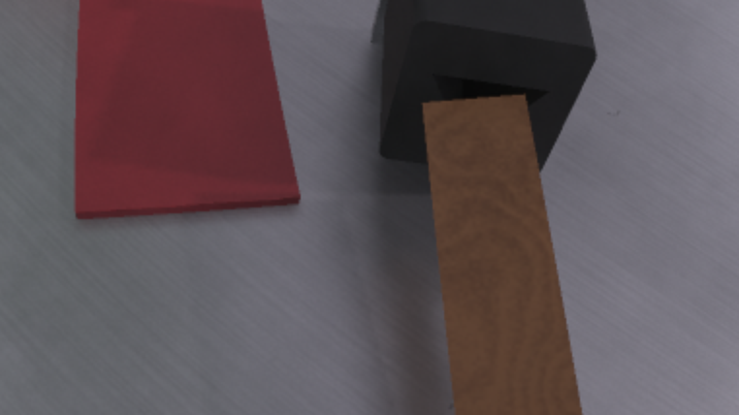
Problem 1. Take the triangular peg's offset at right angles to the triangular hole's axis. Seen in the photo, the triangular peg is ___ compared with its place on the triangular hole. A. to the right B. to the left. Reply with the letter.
B
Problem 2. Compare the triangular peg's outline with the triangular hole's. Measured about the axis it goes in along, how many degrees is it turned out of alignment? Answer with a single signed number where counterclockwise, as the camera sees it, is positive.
+14.0 degrees
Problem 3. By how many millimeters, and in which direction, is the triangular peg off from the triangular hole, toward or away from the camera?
3.7 mm toward the camera
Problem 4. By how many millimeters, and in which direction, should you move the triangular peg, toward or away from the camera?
3.7 mm away from the camera
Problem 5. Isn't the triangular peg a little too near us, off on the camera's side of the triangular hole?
Yes
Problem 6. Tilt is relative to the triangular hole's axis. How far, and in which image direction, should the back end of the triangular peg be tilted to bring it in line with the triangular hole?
3.3° to the left
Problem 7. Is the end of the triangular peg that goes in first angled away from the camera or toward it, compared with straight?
toward
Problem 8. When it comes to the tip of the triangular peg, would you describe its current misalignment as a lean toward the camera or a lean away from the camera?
Toward
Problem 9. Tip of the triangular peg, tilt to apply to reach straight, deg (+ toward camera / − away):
-7.7°
